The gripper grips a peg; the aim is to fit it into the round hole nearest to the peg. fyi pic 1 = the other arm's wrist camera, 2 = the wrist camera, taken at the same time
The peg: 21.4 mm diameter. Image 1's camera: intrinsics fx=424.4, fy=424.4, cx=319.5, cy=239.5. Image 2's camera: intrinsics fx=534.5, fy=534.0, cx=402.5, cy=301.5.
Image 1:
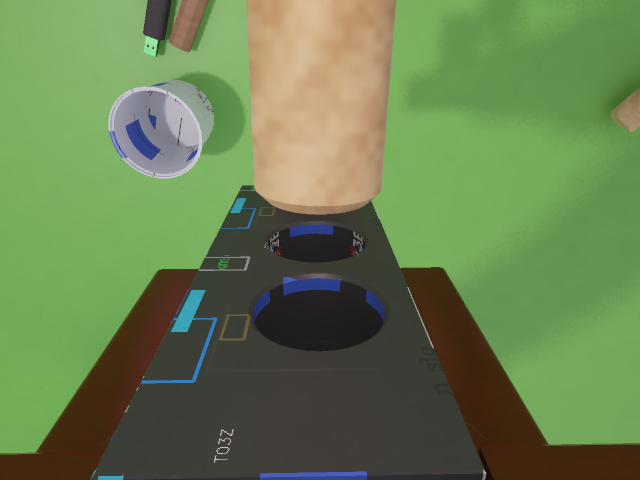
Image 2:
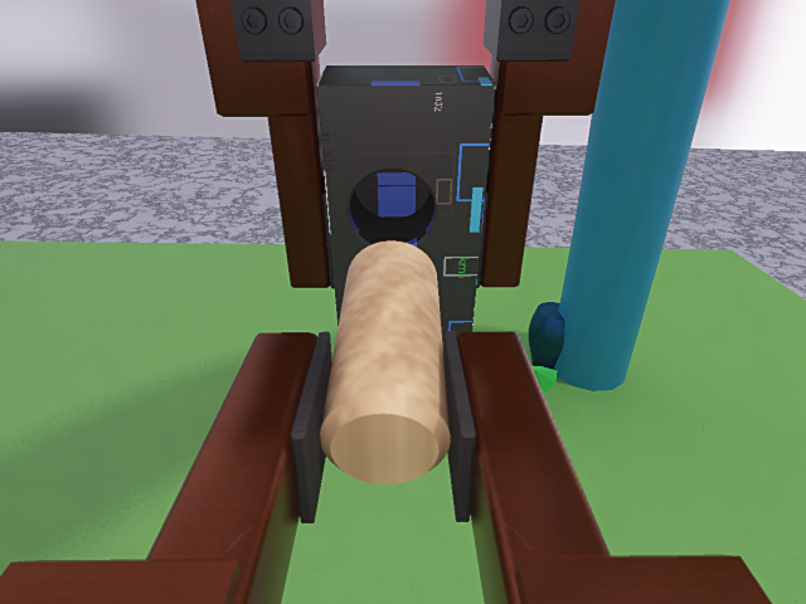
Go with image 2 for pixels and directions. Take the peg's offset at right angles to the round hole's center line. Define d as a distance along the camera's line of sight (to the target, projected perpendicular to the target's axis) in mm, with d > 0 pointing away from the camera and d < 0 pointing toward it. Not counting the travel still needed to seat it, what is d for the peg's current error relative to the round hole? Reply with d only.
9.0
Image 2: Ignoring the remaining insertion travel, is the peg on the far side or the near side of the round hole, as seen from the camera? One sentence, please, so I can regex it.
It is on the far side.
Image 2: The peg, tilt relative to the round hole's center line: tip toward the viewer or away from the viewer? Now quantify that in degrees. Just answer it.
toward, 0.3°
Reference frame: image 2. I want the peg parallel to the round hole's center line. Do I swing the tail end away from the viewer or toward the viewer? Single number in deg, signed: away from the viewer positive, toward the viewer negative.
-0.3
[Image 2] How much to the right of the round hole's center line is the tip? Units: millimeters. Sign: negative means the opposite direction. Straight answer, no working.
+0.3
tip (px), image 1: (317,197)
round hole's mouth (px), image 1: (318,306)
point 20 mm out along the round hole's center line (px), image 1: (319,192)
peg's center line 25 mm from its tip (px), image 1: (320,36)
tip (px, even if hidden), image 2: (392,276)
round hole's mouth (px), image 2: (392,212)
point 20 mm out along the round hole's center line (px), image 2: (391,250)
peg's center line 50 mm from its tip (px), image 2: (385,439)
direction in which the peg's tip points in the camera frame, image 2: [0.01, -0.58, 0.82]
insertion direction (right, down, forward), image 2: [-0.01, -0.57, 0.82]
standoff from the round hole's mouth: 16.3 mm
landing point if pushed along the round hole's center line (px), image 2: (392,243)
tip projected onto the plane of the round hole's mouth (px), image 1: (317,280)
